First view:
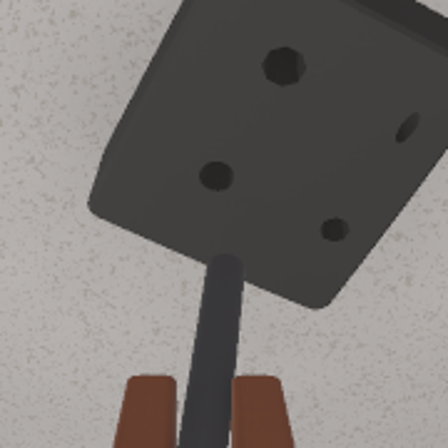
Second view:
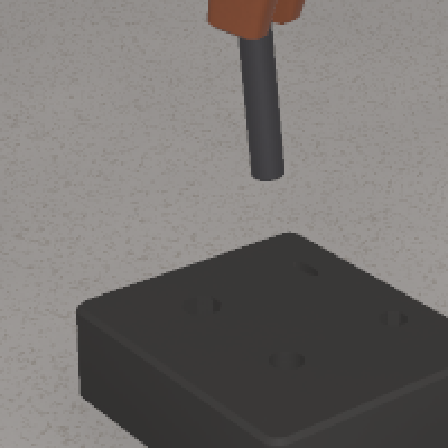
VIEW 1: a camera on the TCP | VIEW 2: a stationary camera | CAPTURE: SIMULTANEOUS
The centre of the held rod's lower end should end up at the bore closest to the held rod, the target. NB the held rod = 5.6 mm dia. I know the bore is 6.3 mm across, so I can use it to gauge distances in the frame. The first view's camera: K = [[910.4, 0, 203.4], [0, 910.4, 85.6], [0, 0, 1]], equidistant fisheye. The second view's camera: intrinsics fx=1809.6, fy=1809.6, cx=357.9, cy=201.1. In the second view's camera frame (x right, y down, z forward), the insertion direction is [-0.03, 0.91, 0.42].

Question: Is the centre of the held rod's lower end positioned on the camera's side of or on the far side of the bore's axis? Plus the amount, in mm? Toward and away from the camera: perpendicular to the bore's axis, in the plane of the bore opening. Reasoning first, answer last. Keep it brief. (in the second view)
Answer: The second view: tip at (268, 175), bore at (286, 360)
The first view: tip at (225, 268), bore at (216, 176)
Let g be the gap along the axis, d the offset away from the second view's camera, and s the offset to the right in the second view
s ≈ -3.4 mm
In the second view it looks 30.4 mm out along the axis: 0.87 g + 0.5 d = 30.4
In the first view it looks 2.8 mm across the axis (right is positive): 0.87 d + 0.5 s = 2.8
Solving: g = 32.0 mm, d = 5.2 mm
Final answer: Far side, 5.2 mm

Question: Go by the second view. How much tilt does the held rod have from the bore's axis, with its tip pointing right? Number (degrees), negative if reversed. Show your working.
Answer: Tip at (268, 175)
20 mm back along its center line: (257, 61)
If it were straight, that would be at (269, 62)
The difference has a component of 11.5 px left
At about 6.22 px/mm, that's 11.5 / 6.22 = 1.8 mm
Its tail end leans asin(1.8 / 20) = 5° that way, so its tip points right
Final answer: +5

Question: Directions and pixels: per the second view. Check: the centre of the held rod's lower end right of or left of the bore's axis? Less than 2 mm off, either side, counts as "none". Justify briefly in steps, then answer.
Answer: Tip at (268, 175), bore at (286, 360)
Gap along the axis ≈ 32.1 mm
Pushed straight in, it lands at (266, 344)
Its miss has a component of 20.0 px left
Scale that way ≈ 5.83 px/mm
Offset = 20.0 / 5.83 = 3.4 mm
Final answer: Left

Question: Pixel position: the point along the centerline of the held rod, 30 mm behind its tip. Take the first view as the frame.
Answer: (207, 408)

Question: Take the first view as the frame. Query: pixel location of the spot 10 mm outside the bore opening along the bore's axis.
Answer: (213, 209)

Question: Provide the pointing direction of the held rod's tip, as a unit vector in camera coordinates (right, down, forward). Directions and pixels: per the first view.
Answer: [0.09, -0.38, 0.92]

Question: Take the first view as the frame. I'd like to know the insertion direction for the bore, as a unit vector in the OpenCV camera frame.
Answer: [0.08, -0.46, 0.88]

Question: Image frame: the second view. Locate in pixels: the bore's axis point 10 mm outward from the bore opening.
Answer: (287, 308)

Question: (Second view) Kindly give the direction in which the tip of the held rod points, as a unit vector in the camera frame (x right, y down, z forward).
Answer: [0.06, 0.91, 0.40]

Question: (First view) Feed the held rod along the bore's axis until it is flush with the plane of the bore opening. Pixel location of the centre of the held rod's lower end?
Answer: (235, 151)

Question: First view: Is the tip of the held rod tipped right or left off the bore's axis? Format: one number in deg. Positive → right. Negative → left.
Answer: +1
